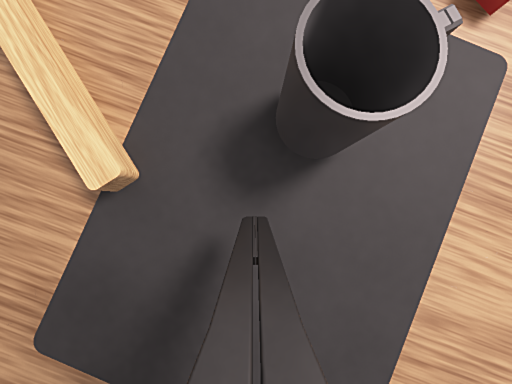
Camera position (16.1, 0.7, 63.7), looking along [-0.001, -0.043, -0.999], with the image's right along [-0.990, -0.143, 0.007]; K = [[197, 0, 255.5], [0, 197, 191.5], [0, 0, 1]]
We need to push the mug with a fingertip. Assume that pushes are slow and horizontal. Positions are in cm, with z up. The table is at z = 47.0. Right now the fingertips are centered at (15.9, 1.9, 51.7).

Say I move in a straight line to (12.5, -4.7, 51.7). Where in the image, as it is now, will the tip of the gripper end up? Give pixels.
(324, 122)

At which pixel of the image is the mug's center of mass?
(339, 93)

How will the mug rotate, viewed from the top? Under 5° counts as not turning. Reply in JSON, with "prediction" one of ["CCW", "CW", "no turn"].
{"prediction": "no turn"}
